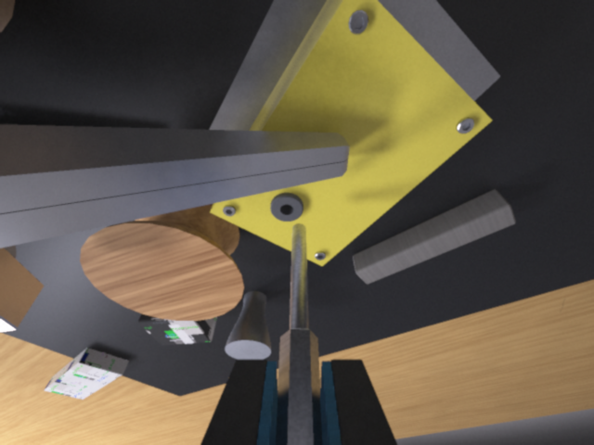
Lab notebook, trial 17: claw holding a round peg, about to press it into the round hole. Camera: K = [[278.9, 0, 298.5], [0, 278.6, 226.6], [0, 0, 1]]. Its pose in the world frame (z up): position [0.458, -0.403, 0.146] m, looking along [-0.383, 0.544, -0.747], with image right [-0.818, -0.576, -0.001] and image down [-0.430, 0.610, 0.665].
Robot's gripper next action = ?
Shift the round peg 4 mm left and 1 mm away from the camera. Then push it straight in.
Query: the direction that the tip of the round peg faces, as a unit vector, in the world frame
[0.00, 0.00, -1.00]
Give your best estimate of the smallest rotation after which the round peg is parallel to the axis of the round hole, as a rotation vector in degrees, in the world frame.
[0, 0, 0]
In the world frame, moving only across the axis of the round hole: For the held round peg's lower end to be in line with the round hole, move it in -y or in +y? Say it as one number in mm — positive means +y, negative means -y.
+3
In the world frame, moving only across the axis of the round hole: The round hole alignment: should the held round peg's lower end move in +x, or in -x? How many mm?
+x, 3 mm
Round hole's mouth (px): [286, 209]
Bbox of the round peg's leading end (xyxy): [292, 223, 306, 233]
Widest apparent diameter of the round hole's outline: 14 px
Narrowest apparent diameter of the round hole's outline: 11 px
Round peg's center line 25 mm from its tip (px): [299, 291]
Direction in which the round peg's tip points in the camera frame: [0.00, -0.67, 0.75]
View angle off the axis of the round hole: 38 degrees
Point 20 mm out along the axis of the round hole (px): [284, 250]
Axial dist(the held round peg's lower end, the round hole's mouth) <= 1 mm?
No
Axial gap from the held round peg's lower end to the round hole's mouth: 11 mm
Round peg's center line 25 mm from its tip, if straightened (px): [299, 291]
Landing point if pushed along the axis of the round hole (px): [299, 208]
